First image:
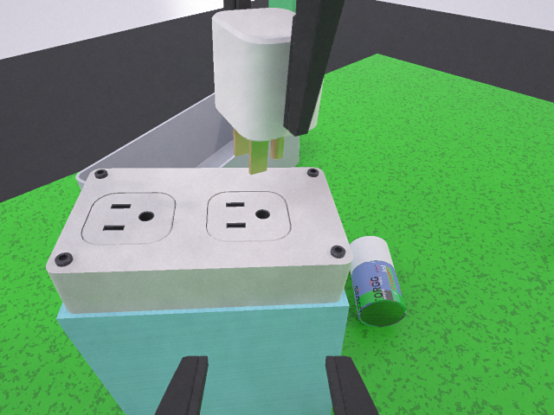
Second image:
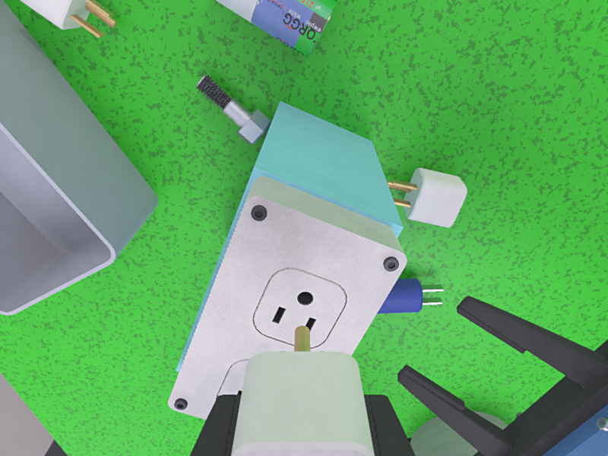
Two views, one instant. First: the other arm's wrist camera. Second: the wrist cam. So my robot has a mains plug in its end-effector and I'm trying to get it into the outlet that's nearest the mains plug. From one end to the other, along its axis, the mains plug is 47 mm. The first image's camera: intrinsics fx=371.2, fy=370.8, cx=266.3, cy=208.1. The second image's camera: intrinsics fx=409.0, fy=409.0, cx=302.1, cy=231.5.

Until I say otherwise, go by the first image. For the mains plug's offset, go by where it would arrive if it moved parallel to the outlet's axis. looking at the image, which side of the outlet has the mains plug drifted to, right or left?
right
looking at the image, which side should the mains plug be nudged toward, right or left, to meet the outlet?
left
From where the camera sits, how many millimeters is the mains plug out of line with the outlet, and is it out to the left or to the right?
4.6 mm, to the right
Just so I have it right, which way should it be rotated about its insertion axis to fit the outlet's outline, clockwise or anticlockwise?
Clockwise
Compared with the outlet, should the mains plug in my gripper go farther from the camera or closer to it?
It should go closer to the camera.
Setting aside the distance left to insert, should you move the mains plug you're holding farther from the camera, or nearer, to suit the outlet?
Nearer
